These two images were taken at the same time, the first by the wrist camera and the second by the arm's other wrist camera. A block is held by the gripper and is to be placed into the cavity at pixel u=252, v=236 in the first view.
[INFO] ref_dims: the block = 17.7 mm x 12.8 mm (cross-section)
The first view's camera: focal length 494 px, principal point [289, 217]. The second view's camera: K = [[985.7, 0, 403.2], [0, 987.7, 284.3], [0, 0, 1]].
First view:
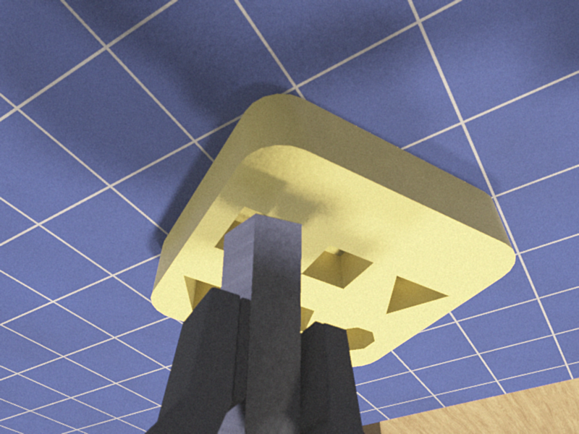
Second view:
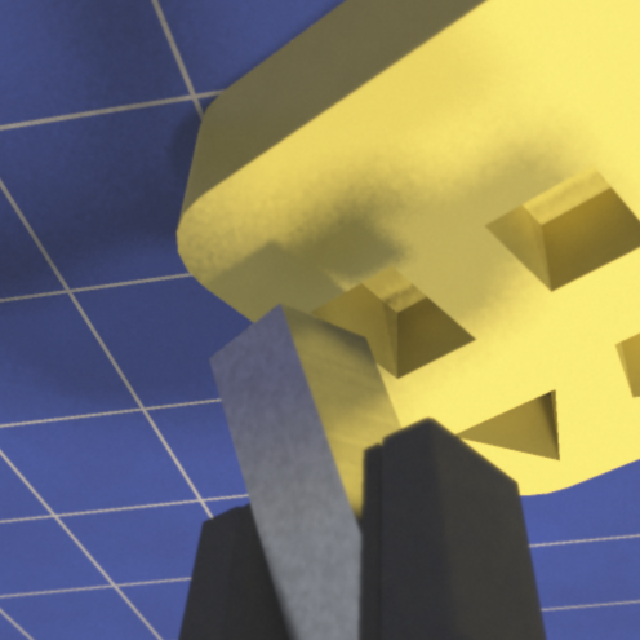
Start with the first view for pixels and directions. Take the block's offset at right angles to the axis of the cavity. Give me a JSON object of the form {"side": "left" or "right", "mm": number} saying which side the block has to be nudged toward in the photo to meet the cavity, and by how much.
{"side": "left", "mm": 2.6}

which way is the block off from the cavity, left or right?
right

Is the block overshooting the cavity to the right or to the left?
right

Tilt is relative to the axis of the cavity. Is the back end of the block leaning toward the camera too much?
No

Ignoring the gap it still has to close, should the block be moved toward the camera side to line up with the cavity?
No

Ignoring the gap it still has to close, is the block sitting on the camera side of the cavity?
Yes
